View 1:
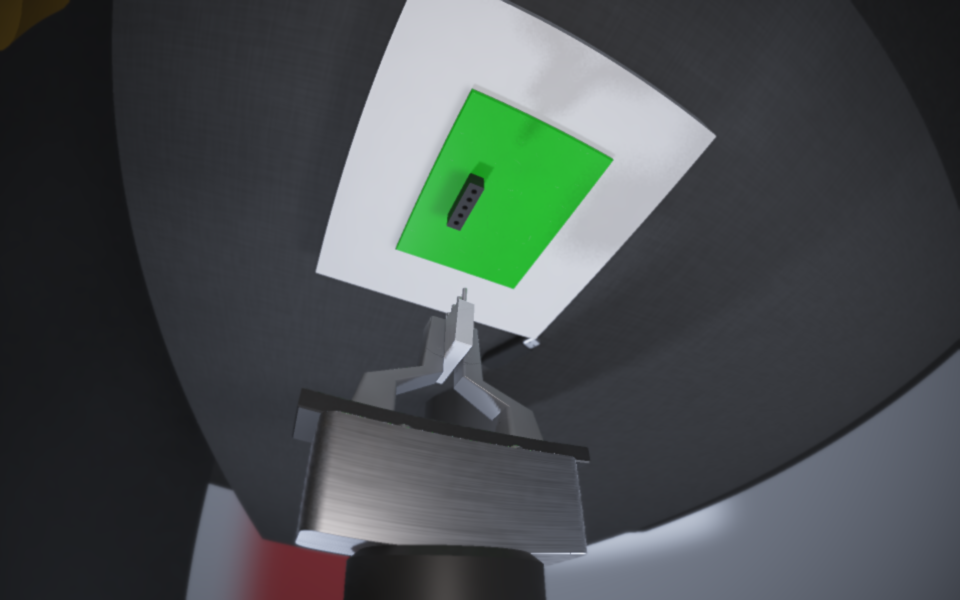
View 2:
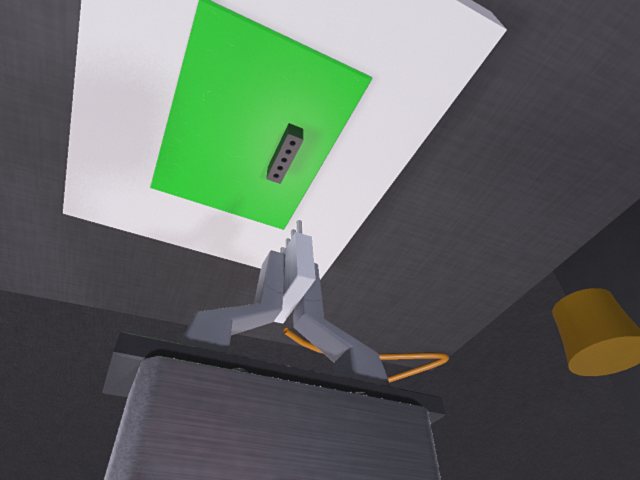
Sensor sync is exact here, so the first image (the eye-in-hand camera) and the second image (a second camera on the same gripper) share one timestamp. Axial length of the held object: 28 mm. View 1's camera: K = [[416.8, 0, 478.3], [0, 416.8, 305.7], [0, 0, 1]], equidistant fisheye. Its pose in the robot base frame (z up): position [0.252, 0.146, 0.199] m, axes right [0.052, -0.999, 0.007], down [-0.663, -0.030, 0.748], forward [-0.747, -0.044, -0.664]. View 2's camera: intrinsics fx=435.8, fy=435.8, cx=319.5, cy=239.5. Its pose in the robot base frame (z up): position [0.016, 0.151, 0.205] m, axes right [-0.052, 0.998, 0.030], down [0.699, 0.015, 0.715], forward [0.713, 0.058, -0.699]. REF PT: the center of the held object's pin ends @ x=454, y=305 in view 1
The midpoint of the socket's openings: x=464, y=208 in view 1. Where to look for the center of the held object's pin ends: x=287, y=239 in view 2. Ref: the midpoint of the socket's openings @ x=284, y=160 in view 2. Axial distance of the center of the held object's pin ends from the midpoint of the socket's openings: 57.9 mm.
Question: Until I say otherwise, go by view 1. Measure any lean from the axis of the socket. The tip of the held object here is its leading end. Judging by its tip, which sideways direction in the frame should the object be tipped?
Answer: Left
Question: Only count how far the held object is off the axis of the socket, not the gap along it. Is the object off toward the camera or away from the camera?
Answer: away from the camera
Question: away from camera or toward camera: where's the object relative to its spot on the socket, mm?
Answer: away from camera, 5.5 mm
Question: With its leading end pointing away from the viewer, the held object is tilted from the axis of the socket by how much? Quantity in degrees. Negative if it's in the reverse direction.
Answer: 1
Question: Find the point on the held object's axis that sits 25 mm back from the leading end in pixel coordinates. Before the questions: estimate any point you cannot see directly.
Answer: x=448, y=358
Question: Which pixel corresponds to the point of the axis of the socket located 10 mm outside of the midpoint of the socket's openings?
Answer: x=464, y=220
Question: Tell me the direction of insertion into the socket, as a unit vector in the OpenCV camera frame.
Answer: [-0.01, -0.75, 0.66]
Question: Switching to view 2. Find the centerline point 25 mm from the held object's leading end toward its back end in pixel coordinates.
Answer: x=289, y=295
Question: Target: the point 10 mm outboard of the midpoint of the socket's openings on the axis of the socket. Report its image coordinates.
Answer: x=283, y=173
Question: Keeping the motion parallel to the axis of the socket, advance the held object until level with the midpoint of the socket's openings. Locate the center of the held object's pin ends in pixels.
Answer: x=290, y=150
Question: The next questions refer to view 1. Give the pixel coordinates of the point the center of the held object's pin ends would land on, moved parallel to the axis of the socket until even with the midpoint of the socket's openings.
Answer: x=458, y=217
